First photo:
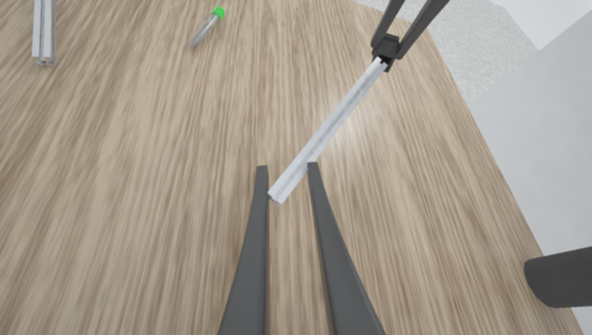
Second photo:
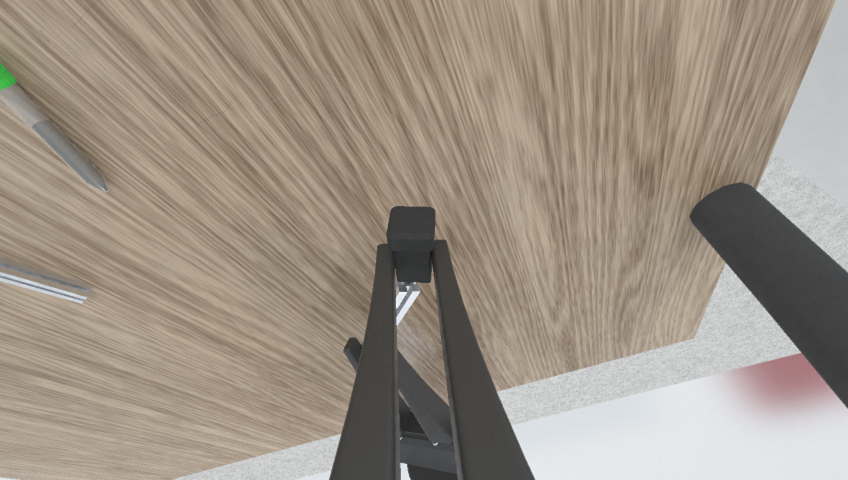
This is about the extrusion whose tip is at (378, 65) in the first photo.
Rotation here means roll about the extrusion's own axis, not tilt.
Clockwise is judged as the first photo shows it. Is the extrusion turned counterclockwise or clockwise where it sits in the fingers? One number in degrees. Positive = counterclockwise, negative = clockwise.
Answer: -20
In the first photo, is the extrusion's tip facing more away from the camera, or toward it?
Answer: away
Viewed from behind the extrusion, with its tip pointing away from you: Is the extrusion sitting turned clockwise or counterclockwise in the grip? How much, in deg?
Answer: clockwise, 20 deg
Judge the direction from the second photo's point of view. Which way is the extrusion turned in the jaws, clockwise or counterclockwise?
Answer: counterclockwise
